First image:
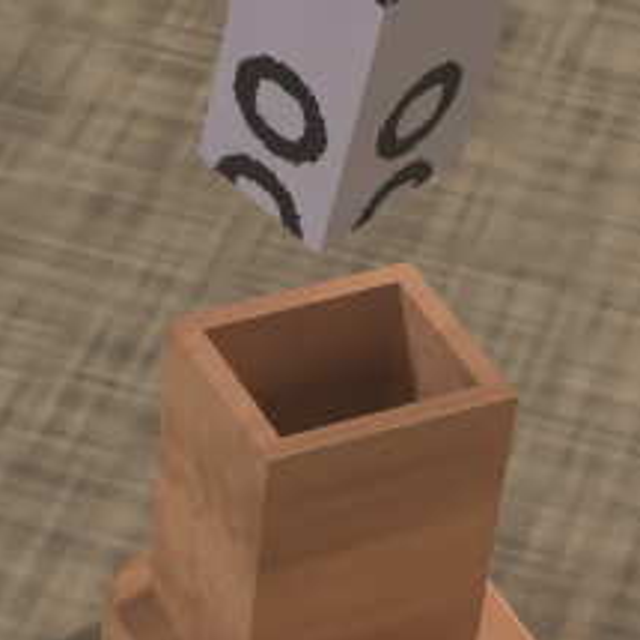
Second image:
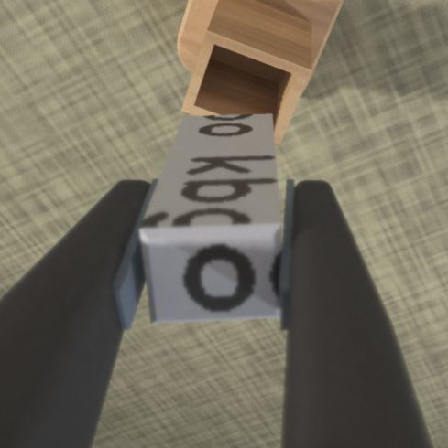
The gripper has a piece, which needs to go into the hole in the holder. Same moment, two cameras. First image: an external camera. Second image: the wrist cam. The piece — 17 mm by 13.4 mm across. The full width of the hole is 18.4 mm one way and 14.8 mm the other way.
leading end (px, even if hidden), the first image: (328, 163)
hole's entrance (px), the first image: (341, 357)
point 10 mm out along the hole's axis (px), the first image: (352, 259)
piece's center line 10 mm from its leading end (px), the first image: (352, 73)
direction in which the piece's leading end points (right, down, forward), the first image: [-0.13, 0.55, 0.82]
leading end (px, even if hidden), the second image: (230, 146)
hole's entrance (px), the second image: (245, 90)
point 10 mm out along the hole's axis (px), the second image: (241, 111)
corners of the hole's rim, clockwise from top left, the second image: (214, 43), (298, 75), (273, 134), (193, 105)
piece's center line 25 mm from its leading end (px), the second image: (224, 192)
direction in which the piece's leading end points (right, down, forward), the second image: [-0.07, -0.39, 0.92]
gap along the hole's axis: 15.7 mm
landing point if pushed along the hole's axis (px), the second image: (237, 112)
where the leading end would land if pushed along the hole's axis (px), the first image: (311, 319)
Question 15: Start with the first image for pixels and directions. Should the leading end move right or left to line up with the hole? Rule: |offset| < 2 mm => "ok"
right
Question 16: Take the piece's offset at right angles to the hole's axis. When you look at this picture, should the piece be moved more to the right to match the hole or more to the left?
right
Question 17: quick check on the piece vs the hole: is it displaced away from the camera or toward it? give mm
away from the camera, 4.5 mm
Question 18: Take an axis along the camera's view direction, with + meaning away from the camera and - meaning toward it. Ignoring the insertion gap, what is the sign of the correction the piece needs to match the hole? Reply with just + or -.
-
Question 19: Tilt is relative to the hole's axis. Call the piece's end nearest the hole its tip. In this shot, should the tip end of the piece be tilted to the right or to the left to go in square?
It should be tilted to the right.
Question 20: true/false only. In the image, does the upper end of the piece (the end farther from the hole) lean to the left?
false
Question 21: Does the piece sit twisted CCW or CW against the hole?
It sits twisted 21.8° CCW.
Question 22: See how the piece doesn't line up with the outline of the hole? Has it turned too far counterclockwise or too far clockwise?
counterclockwise
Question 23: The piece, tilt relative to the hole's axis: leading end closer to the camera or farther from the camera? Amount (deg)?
10.4° farther
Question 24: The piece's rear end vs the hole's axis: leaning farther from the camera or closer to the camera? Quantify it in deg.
10.4° closer
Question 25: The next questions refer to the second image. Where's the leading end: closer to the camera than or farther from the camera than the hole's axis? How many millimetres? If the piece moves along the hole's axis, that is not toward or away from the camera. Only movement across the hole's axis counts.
5.3 mm farther
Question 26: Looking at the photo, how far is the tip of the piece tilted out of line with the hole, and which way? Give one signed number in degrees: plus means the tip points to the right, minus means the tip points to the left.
-1.5°
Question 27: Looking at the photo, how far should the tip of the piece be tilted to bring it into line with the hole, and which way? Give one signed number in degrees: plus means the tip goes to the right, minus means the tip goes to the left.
1.5°
